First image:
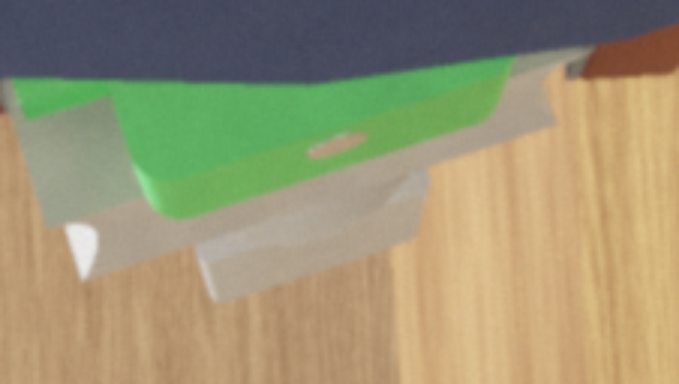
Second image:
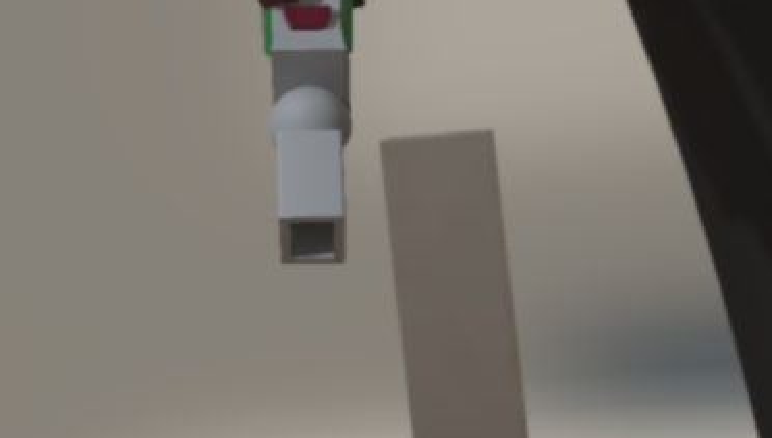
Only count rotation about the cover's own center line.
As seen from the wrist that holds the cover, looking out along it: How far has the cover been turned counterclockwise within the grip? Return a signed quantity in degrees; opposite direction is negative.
15

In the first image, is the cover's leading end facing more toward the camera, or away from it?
away

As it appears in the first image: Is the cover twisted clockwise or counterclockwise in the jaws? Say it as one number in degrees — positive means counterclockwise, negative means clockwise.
15

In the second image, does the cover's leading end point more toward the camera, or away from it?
toward
